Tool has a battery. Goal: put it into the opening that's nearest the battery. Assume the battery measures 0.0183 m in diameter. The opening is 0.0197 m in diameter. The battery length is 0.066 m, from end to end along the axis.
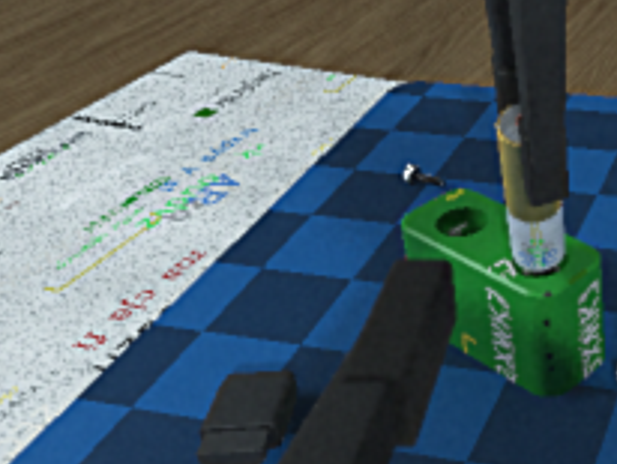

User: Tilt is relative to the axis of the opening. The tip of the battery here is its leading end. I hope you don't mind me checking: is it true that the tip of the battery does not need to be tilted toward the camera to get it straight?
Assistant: No
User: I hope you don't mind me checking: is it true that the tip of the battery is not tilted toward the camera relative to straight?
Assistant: Yes
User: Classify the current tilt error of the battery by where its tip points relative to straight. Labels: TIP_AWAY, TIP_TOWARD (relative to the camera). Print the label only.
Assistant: TIP_AWAY
